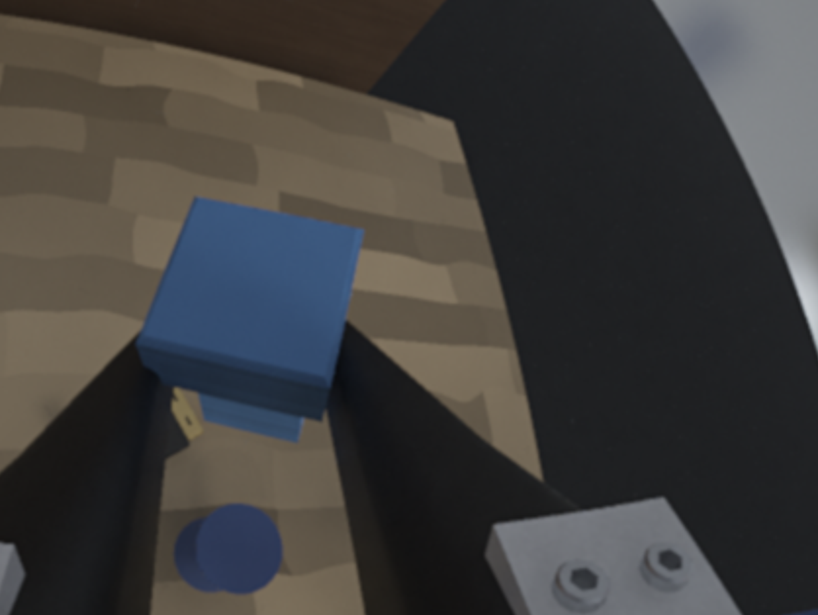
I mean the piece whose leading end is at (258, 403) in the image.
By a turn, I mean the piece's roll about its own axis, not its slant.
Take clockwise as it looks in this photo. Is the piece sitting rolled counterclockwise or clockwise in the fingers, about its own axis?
clockwise
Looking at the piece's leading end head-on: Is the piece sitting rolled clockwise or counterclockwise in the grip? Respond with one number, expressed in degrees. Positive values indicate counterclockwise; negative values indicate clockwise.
17
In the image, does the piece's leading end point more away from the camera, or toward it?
away
